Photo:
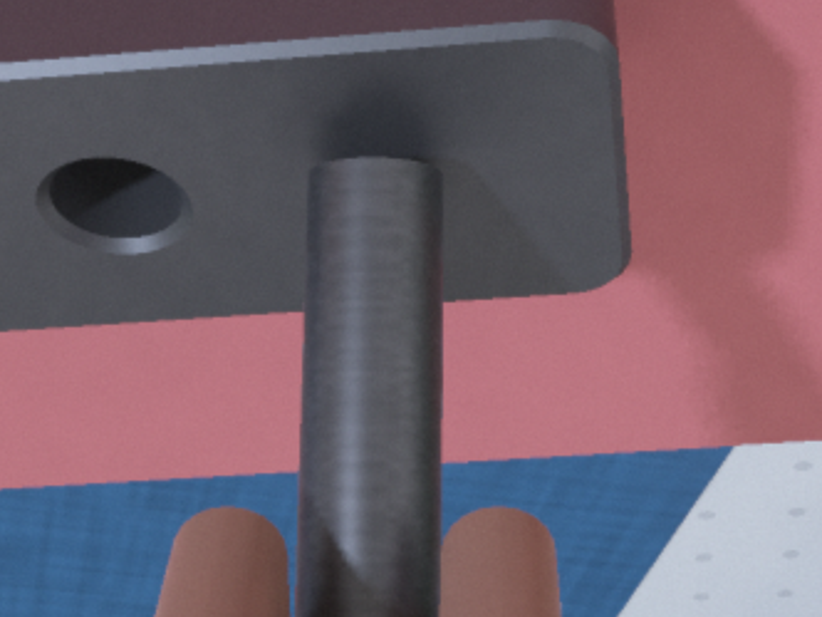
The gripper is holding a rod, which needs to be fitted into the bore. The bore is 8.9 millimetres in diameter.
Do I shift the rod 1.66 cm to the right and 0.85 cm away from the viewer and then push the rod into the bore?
Not yet. That move goes the wrong way. Tilt the rod's back end 3.8° to the left and 24.3° toward the viewer, pivoting on its tip. Move the rod 1.66 cm to the left and 0.85 cm away from the viewer. Then guide it straight in.
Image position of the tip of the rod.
(375, 175)
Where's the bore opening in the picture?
(114, 207)
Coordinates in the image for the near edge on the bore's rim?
(115, 165)
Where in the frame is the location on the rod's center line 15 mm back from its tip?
(371, 415)
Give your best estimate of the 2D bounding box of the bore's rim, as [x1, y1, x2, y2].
[47, 164, 181, 247]
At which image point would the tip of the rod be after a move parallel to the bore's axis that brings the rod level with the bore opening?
(376, 152)
